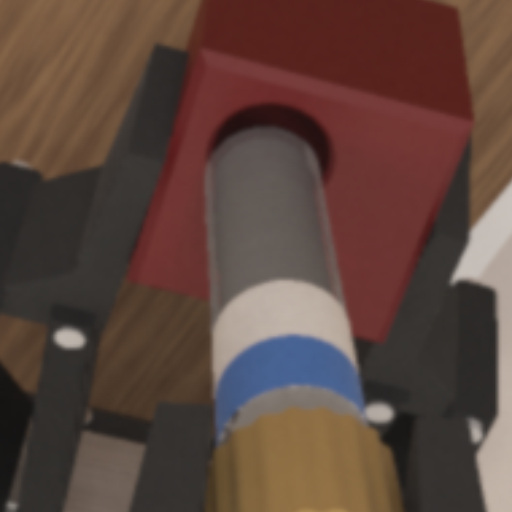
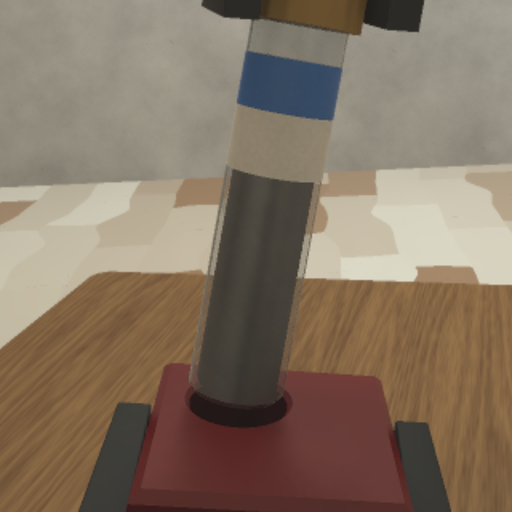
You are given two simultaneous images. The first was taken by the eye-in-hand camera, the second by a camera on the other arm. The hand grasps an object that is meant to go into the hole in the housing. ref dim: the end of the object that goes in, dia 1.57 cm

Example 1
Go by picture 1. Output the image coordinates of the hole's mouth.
x=270, y=157

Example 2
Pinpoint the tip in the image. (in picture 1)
x=262, y=174

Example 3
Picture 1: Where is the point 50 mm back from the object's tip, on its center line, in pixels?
x=290, y=415

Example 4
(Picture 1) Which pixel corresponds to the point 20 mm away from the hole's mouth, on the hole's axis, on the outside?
x=263, y=246

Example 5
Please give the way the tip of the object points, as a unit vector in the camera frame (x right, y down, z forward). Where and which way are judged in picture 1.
[-0.13, -0.35, 0.93]

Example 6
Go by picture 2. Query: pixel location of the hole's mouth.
x=239, y=399

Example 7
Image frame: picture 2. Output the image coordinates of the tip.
x=235, y=390

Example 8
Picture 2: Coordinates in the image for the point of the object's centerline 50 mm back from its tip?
x=288, y=90

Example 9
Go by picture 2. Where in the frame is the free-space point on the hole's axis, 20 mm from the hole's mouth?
x=248, y=285

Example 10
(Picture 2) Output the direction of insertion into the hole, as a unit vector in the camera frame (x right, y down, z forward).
[-0.10, 0.98, 0.17]

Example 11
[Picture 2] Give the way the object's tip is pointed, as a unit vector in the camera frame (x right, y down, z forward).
[-0.18, 0.98, 0.06]

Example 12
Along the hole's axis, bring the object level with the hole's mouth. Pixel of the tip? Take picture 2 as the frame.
x=234, y=403

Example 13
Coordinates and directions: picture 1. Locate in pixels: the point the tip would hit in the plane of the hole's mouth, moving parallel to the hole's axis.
x=262, y=165

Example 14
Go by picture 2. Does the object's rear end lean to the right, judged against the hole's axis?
Yes

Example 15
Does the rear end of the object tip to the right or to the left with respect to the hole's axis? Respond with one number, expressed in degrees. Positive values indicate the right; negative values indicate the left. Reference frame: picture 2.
+5

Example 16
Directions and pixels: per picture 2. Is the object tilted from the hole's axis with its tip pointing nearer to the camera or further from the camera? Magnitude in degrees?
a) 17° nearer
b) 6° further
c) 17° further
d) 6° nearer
d

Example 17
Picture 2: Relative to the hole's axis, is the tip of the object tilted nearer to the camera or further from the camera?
Nearer

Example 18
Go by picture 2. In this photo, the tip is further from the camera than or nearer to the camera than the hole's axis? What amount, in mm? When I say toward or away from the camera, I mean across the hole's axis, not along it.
Nearer, 2 mm

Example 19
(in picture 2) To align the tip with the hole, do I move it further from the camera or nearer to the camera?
Further

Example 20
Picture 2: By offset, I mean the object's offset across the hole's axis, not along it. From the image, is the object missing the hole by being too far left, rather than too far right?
Yes

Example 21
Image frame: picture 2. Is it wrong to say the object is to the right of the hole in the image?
Yes

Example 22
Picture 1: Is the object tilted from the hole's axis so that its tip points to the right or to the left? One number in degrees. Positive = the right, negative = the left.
-6

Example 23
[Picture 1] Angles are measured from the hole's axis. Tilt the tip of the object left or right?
Right

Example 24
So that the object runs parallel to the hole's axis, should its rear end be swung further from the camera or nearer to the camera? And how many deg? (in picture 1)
Further, 4°
